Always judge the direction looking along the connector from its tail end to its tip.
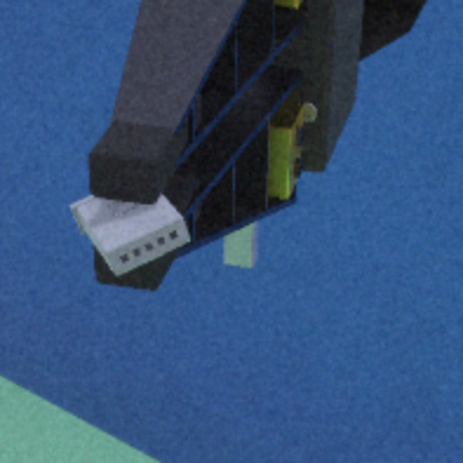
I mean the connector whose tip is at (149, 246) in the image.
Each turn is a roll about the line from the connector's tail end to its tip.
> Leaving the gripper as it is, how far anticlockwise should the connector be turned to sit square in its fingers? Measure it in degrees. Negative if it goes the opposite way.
+19
